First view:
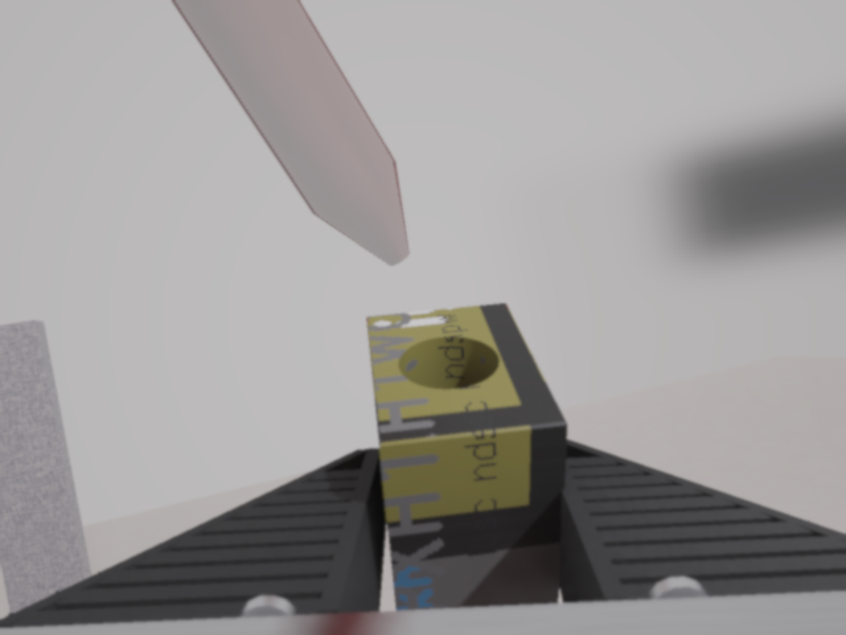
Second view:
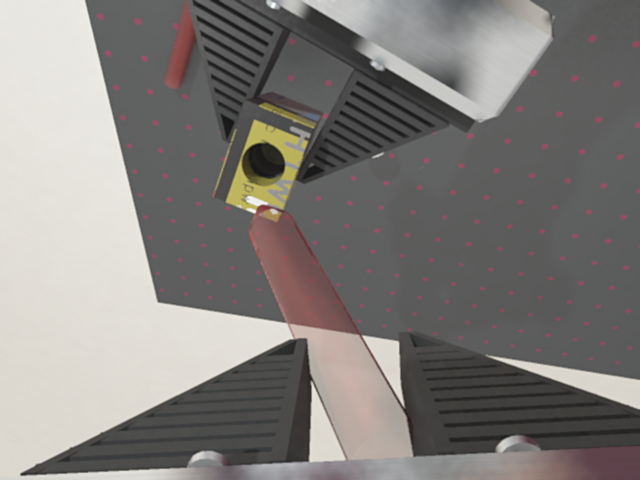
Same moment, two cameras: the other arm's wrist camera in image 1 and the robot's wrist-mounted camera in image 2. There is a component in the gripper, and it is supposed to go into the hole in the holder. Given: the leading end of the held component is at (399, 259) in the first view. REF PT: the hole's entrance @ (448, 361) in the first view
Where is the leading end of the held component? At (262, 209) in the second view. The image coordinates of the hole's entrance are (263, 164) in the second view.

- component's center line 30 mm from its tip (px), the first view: (277, 65)
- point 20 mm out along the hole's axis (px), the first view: (443, 223)
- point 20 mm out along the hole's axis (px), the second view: (251, 177)
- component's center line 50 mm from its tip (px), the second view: (316, 316)
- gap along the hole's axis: 11.5 mm
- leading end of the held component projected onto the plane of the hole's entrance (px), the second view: (267, 199)
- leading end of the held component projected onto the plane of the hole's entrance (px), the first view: (404, 330)
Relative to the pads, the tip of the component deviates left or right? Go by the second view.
left
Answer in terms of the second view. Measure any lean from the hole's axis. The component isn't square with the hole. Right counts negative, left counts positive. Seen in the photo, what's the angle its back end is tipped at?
-22°
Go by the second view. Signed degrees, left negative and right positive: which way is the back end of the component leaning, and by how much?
+22°
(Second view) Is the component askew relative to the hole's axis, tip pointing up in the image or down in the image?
up
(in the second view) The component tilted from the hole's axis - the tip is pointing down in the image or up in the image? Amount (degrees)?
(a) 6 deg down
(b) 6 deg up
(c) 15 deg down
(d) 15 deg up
d
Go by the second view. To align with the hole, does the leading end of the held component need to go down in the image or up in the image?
up
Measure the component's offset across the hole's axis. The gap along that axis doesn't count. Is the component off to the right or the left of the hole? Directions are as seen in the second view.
It's off to the right.
